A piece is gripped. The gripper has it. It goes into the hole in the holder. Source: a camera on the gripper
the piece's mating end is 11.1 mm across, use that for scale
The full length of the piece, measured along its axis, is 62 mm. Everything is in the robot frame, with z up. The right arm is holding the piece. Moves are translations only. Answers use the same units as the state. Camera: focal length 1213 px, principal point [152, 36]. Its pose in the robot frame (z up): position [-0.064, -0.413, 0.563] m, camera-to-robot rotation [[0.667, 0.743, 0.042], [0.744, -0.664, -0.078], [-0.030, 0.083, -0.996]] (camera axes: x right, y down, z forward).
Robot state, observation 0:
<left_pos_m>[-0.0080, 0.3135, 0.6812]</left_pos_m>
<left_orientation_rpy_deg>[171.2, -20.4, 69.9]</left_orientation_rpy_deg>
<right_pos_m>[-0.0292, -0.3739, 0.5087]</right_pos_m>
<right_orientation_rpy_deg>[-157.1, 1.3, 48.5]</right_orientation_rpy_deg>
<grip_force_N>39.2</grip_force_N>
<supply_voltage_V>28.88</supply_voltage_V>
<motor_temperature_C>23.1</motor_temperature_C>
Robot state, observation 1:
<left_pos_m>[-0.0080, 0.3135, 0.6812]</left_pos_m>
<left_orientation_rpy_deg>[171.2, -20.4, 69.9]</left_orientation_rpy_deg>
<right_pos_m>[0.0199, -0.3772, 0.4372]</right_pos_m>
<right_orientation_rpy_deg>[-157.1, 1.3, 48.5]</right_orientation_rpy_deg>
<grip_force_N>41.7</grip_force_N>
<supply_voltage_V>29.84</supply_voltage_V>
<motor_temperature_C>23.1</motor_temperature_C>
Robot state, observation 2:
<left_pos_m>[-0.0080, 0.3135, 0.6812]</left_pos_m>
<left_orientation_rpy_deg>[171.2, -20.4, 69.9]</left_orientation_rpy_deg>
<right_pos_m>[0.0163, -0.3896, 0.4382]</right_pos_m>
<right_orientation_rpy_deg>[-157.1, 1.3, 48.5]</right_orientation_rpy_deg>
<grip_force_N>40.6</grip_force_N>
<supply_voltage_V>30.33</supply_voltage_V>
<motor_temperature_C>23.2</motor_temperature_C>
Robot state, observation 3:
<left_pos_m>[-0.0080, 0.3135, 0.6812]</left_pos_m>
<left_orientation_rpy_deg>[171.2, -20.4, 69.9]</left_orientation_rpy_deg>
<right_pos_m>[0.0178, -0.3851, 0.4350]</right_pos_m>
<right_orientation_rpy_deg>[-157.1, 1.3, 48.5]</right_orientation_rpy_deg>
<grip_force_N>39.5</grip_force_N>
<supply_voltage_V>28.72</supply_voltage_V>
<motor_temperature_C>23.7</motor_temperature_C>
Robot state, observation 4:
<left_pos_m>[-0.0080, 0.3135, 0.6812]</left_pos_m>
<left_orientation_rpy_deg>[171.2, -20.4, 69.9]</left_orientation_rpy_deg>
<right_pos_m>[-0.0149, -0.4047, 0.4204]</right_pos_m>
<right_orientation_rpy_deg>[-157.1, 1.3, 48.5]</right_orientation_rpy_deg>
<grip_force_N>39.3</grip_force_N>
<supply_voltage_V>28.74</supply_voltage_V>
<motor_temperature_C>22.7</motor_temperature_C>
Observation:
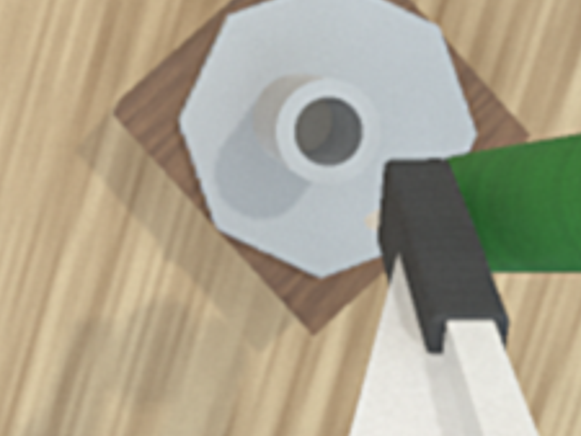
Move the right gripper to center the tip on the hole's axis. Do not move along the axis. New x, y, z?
[-0.0227, -0.3976, 0.4195]

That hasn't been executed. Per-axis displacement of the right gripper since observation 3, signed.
[-0.0327, -0.0196, -0.0146]

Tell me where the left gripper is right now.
[-0.0080, 0.3135, 0.6812]

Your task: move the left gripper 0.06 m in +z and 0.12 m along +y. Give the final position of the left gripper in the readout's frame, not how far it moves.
[-0.0080, 0.4335, 0.7412]
